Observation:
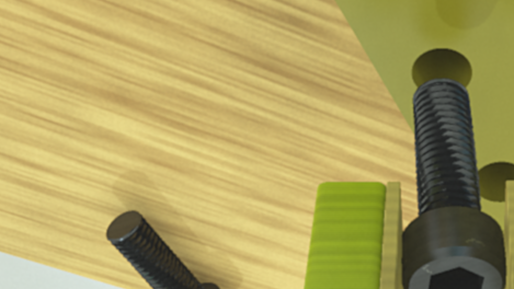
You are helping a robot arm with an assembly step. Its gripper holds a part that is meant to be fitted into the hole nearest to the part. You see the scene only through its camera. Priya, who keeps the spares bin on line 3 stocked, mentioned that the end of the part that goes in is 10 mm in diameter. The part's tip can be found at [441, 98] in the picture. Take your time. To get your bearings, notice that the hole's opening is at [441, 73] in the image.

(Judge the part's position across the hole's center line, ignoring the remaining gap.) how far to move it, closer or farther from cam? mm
farther, 3.0 mm
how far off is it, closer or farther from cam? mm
closer, 3.0 mm
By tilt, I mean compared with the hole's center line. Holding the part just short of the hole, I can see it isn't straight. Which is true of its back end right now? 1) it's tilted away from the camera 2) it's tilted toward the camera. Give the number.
1
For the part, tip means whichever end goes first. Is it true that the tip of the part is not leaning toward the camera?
No
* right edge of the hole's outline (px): [472, 73]
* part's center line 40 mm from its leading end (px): [455, 283]
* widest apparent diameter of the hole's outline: 61 px
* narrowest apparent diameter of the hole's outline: 49 px
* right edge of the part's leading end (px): [469, 97]
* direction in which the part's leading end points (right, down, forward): [-0.04, -0.75, 0.66]
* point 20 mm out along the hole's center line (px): [441, 145]
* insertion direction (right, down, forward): [0.02, -0.70, 0.71]
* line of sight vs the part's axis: 42.0 deg
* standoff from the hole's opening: 11.1 mm
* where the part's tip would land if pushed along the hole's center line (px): [441, 59]
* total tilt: 4.8 deg
